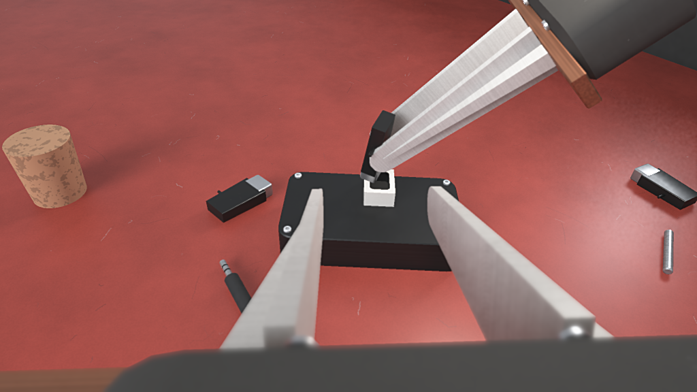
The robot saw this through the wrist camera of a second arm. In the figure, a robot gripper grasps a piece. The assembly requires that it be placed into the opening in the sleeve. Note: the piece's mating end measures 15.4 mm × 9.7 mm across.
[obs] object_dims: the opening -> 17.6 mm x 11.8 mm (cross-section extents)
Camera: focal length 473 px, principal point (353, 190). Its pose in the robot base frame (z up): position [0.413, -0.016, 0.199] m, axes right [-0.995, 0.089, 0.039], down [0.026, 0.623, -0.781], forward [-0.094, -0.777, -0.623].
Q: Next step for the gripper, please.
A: Swing the piece's back end 7 degrees left and 8 degrees farther from the camera, pivoting on its tip. Twist it 20 degrees counterclockwise, as seen from its back end. Shift the piece 5.1 mm right and 3.0 mm closer to the camera. Then push it straight in.
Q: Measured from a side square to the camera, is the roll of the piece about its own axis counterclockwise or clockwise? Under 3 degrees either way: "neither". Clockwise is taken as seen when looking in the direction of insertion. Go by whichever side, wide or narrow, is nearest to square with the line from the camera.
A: Clockwise
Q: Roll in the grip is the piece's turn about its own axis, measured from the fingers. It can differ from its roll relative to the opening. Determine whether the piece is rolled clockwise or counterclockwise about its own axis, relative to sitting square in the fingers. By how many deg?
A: Clockwise, 19 degrees
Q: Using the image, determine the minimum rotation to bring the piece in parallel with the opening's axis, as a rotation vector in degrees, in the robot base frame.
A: [9, 5, 0]
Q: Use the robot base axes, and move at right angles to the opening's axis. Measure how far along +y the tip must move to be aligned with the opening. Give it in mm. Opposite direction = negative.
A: 3.8
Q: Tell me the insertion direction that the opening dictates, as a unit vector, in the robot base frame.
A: [0.00, 0.00, -1.00]
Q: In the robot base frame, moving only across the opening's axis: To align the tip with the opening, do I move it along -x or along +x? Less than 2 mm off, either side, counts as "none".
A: -x
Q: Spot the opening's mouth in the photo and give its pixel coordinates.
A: (379, 180)
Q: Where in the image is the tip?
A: (371, 172)
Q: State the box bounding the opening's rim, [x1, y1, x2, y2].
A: [369, 171, 390, 190]
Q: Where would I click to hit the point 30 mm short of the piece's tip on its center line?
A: (380, 134)
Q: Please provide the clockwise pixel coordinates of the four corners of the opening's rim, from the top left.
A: (369, 171), (389, 171), (390, 190), (369, 189)
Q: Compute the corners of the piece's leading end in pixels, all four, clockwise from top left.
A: (368, 162), (382, 168), (374, 183), (359, 177)
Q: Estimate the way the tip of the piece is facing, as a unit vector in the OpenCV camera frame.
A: [-0.14, 0.67, 0.72]
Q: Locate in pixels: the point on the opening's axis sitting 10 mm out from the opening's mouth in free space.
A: (380, 166)
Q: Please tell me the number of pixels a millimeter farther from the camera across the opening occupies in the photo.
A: 1.0
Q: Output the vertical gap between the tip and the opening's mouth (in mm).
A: 2.7 mm
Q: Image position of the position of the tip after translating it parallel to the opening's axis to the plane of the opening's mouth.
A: (371, 176)
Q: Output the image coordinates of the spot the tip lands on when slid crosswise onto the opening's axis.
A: (379, 176)
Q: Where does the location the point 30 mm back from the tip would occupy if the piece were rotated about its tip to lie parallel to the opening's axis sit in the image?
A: (374, 128)
